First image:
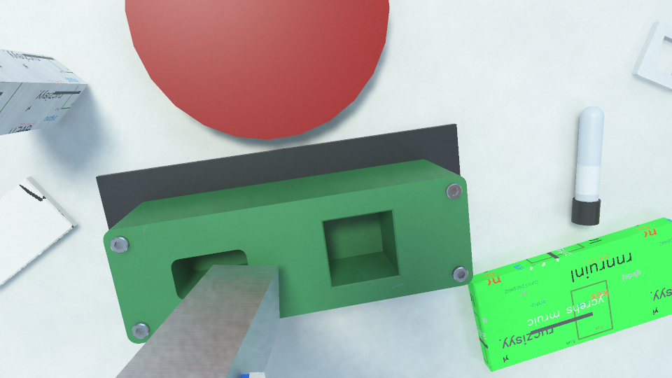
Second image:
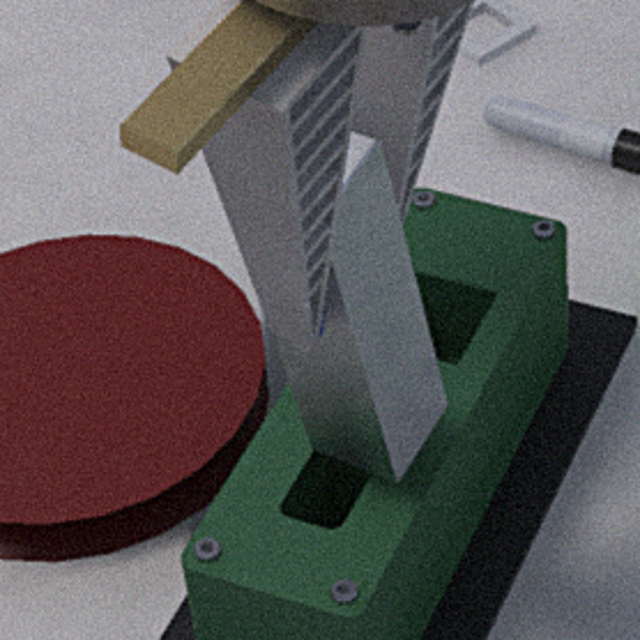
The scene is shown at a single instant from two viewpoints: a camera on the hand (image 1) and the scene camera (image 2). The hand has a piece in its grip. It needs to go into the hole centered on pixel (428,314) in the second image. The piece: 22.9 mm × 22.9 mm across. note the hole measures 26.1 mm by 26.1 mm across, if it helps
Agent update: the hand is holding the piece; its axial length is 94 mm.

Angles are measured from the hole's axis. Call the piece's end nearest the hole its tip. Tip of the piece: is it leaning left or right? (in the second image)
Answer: Right.
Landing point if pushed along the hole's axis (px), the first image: (248, 287)
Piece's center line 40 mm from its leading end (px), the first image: (213, 355)
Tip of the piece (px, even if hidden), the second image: (380, 428)
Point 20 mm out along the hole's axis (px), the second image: (424, 255)
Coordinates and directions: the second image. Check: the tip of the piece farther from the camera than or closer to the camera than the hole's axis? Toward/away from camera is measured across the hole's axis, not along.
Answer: Closer
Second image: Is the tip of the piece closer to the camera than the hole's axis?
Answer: Yes
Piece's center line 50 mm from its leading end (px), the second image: (341, 296)
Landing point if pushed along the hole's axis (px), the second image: (382, 448)
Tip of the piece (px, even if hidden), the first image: (247, 295)
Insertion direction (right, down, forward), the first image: [-0.12, -0.21, 0.97]
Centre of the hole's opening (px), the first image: (361, 249)
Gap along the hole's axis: 7 mm
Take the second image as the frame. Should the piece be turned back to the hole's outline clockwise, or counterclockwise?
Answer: counterclockwise
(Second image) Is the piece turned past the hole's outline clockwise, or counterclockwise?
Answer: clockwise
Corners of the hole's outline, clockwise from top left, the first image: (322, 221), (392, 210), (399, 275), (332, 287)
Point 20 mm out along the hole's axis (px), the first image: (372, 269)
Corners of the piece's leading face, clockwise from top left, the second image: (364, 376), (444, 407), (397, 481), (316, 448)
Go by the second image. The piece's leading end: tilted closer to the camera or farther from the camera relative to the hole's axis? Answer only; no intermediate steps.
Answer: Farther
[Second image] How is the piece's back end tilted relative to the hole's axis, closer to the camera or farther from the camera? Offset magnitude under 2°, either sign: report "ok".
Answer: Closer
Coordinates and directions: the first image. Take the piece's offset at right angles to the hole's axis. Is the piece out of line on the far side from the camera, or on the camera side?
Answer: On the far side from the camera, 7 mm.
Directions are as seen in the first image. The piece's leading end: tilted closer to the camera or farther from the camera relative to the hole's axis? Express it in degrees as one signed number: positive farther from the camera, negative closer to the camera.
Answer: 2
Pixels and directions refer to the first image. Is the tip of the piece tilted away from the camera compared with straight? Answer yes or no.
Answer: yes
